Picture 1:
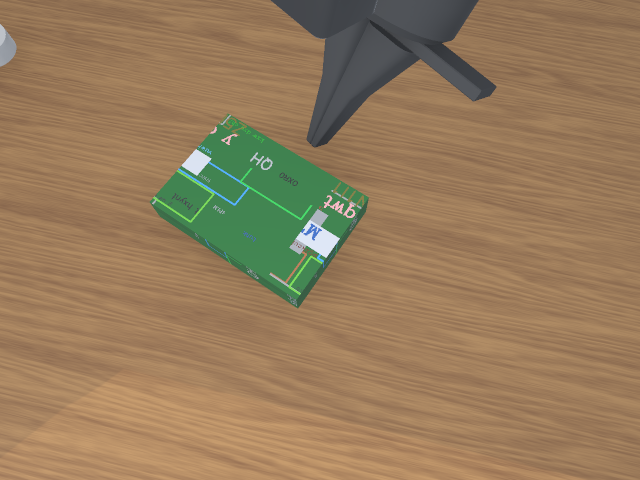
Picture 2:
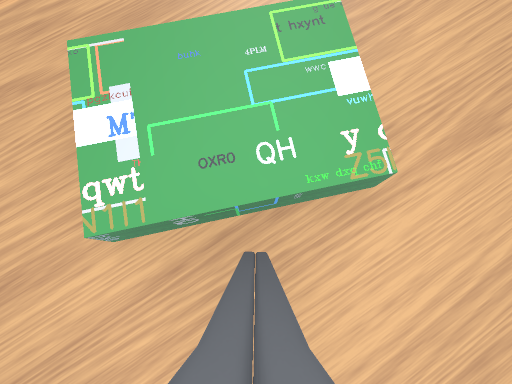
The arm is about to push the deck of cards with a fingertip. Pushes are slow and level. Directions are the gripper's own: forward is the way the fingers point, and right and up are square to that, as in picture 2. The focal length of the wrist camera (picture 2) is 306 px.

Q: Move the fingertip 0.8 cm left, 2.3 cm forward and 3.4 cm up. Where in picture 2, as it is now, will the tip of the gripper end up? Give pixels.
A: (235, 146)

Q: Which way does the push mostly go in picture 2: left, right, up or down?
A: up

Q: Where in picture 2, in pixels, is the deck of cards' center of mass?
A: (226, 116)

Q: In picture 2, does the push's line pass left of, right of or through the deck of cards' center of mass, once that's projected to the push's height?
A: Through it

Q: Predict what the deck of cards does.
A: It slides along with almost no turn.

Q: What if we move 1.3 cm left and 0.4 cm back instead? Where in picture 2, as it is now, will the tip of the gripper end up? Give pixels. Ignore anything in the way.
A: (212, 273)

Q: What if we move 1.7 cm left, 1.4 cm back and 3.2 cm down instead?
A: (201, 374)

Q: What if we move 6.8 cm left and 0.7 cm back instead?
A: (32, 274)

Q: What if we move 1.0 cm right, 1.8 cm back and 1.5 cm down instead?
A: (288, 347)

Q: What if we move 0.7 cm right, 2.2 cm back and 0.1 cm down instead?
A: (279, 321)
